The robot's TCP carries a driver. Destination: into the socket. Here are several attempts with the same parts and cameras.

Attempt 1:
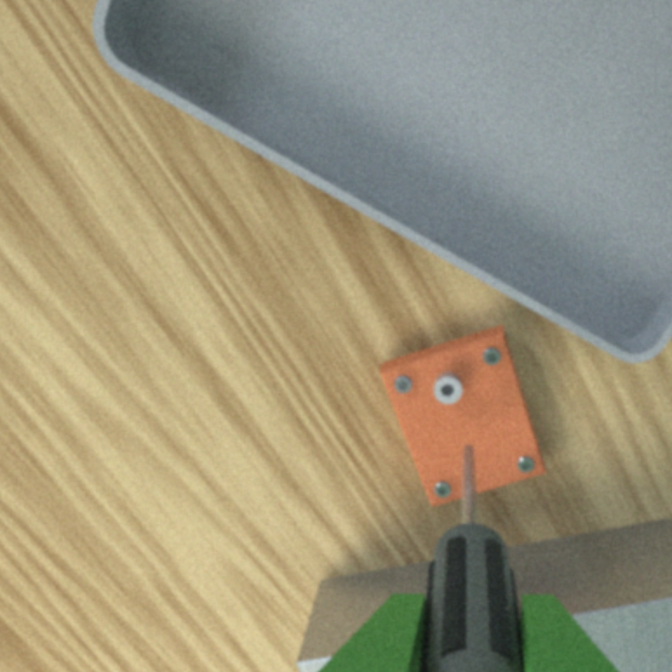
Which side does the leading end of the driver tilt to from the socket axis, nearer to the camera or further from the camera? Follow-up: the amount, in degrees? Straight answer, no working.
Further, 3 degrees

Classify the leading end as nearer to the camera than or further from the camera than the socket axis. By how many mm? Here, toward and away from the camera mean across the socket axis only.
Further, 16 mm
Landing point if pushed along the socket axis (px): [468, 441]

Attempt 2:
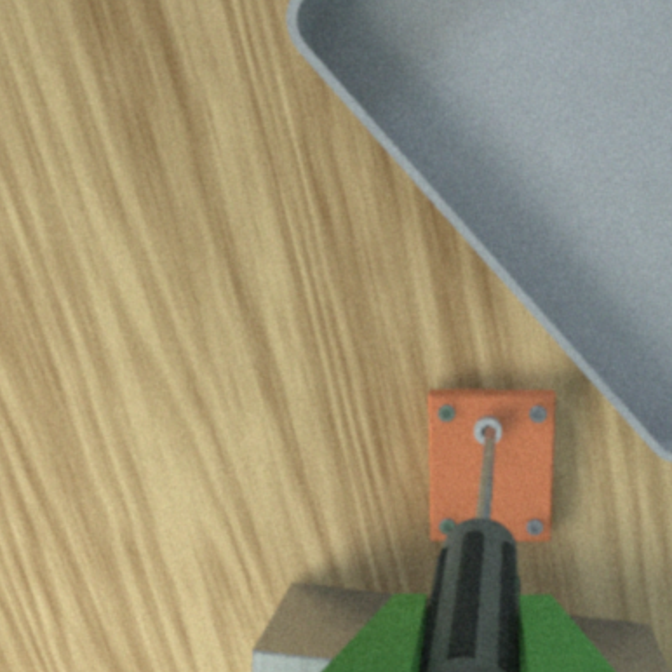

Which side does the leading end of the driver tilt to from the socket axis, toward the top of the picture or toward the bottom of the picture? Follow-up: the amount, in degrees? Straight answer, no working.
Up, 8 degrees

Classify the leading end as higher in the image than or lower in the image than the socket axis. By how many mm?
Higher, 1 mm
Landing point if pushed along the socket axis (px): [490, 427]

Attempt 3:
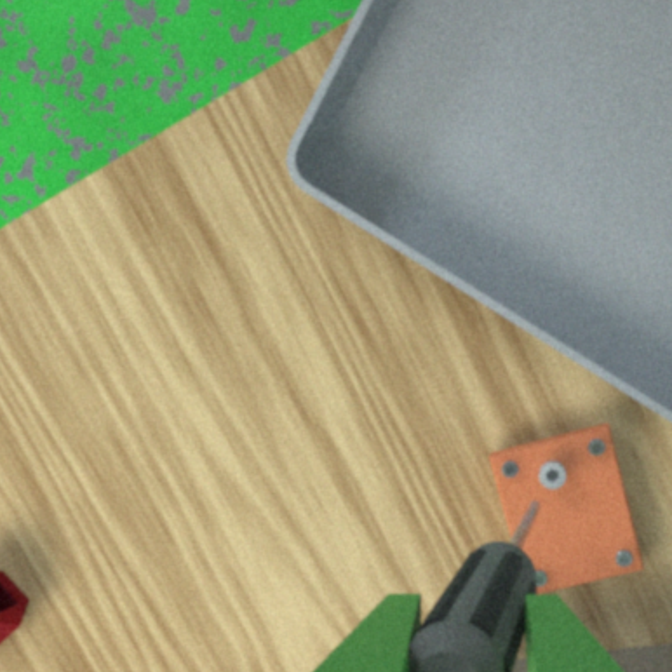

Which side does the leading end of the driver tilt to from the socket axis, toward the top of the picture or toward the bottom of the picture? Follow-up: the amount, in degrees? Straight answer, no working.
Up, 1 degree

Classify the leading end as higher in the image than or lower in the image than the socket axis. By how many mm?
Lower, 8 mm
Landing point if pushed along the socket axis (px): [535, 501]

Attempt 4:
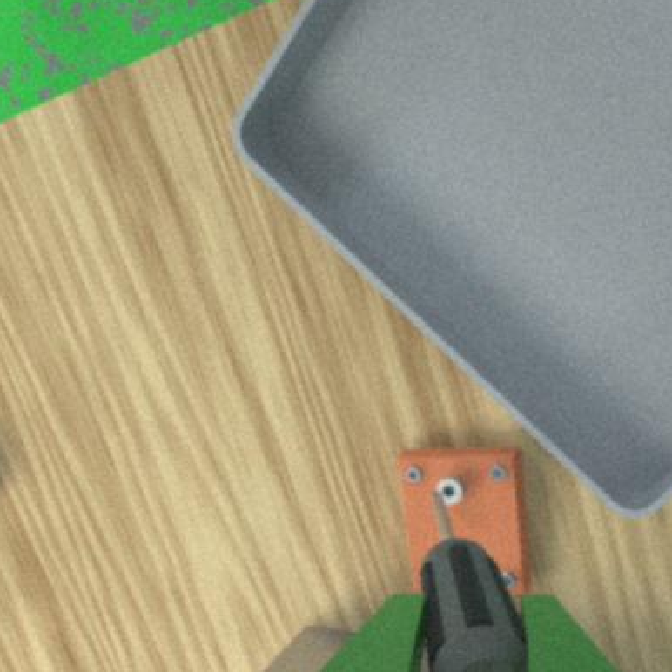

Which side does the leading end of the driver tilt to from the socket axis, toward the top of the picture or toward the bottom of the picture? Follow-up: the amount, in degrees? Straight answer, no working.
Down, 5 degrees

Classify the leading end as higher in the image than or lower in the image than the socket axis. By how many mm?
Higher, 2 mm
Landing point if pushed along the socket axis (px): [445, 486]

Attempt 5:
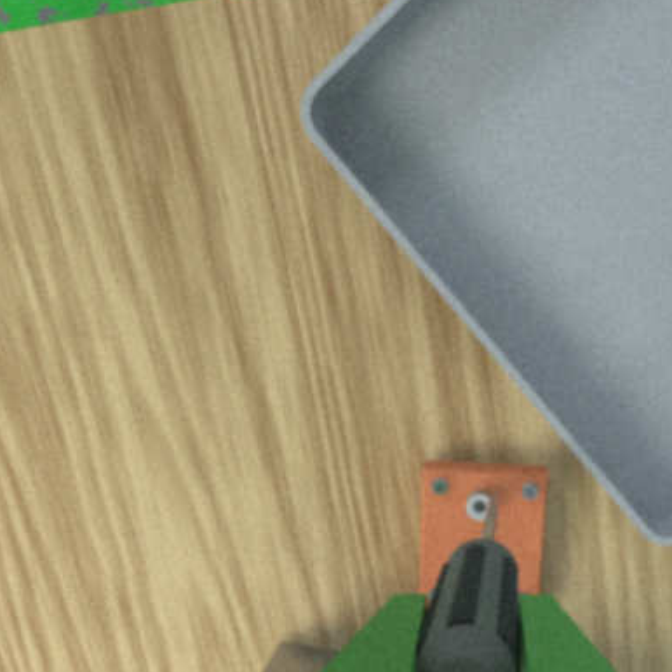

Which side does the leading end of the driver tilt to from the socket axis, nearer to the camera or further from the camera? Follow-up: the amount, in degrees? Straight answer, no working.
Further, 3 degrees

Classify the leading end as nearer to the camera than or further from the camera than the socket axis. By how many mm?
Nearer, 4 mm
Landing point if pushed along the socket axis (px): [494, 496]

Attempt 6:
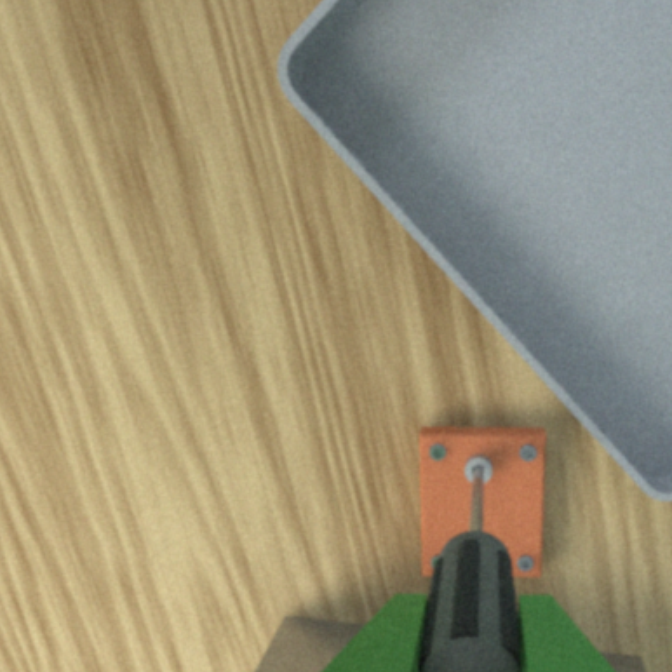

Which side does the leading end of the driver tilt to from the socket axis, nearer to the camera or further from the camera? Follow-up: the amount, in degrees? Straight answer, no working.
0 degrees

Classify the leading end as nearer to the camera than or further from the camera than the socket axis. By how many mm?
0 mm
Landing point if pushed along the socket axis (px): [478, 471]

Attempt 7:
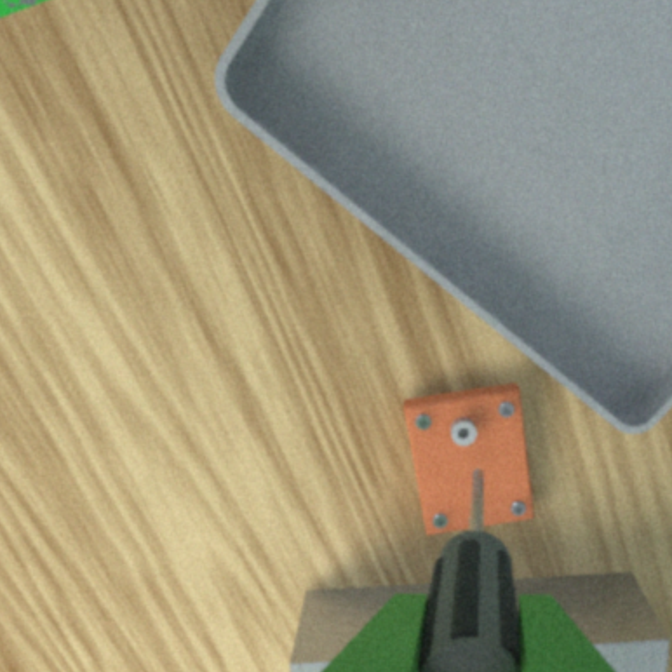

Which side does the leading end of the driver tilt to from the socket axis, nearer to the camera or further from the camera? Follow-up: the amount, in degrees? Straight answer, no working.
Further, 6 degrees

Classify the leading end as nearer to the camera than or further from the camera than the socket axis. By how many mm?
Further, 4 mm
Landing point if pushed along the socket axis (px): [471, 444]

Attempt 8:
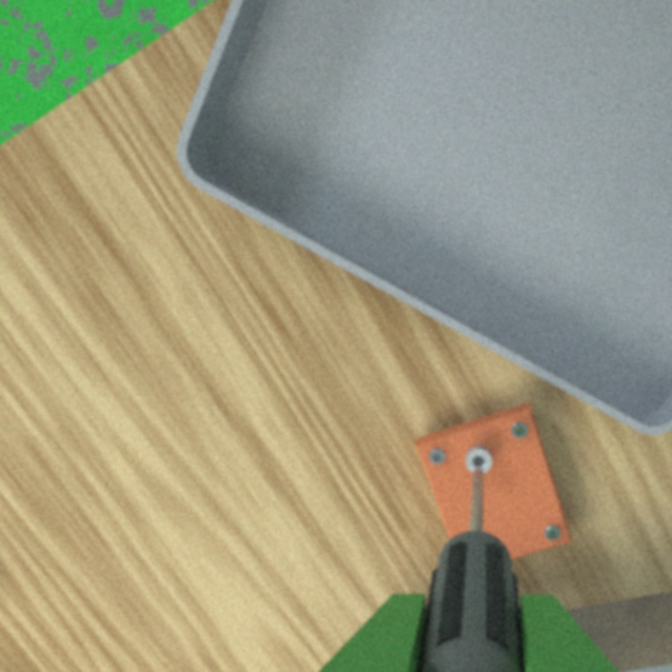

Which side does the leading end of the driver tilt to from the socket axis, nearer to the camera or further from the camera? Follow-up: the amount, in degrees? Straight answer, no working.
0 degrees

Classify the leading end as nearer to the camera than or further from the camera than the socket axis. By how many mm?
0 mm
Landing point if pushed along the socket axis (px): [478, 462]
